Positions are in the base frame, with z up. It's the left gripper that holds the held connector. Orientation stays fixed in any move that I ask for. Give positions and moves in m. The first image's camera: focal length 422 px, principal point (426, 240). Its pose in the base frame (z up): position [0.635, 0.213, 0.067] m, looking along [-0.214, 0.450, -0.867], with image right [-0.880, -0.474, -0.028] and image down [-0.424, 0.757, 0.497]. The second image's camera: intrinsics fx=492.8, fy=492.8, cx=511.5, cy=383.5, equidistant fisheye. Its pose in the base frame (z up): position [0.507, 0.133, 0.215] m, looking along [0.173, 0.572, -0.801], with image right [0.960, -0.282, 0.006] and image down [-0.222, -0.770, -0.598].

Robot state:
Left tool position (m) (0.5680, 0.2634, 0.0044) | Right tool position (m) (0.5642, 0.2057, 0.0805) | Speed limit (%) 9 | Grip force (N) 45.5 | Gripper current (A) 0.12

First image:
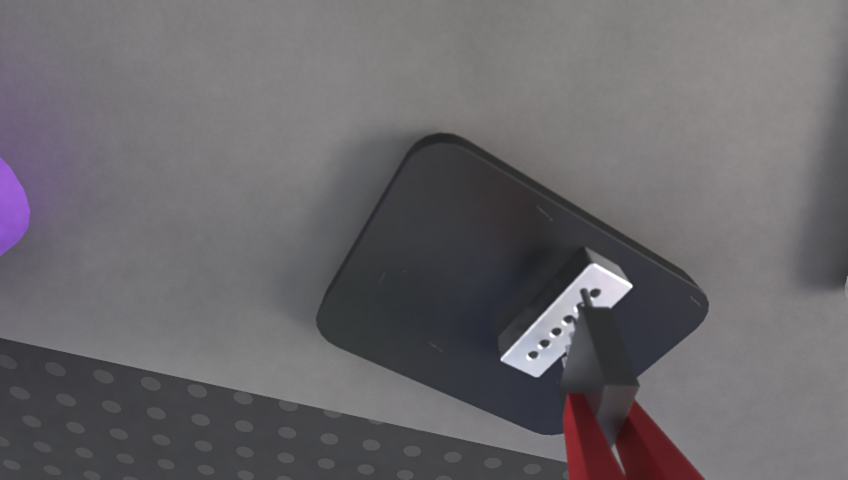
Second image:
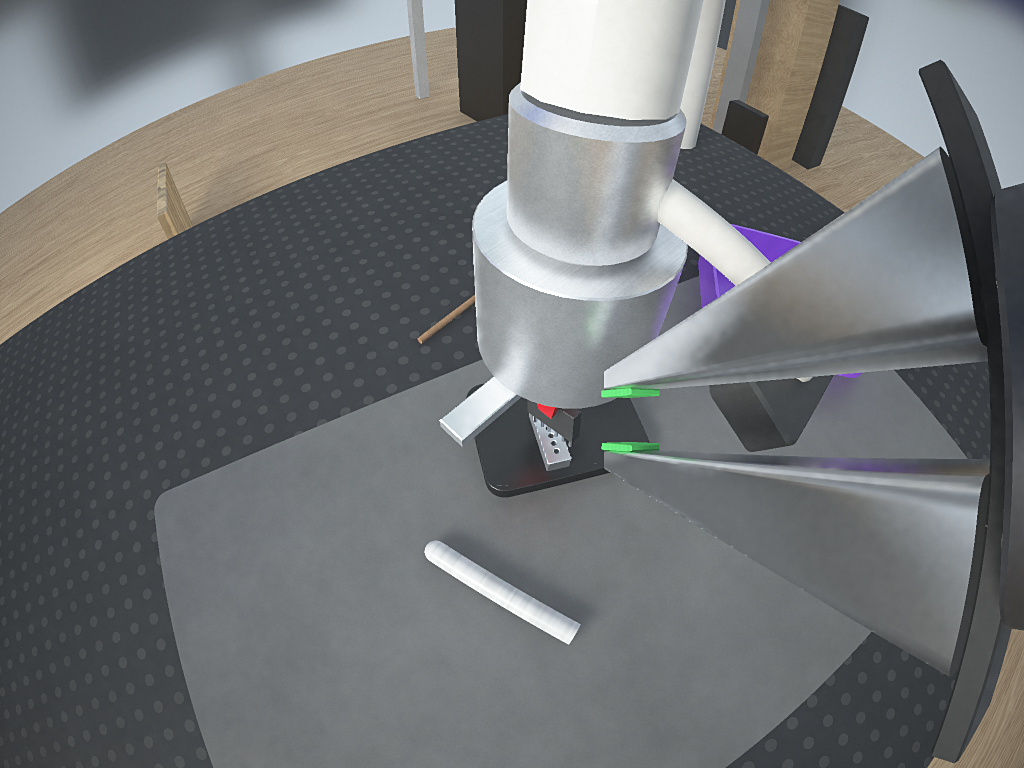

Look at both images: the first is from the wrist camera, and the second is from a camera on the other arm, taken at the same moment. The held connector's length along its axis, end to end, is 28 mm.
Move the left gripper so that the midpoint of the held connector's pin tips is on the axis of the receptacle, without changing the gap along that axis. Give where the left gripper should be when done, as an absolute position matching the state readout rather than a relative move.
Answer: (0.5678, 0.2669, 0.0044)

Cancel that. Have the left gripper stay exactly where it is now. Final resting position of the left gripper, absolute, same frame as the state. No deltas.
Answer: (0.5680, 0.2634, 0.0044)
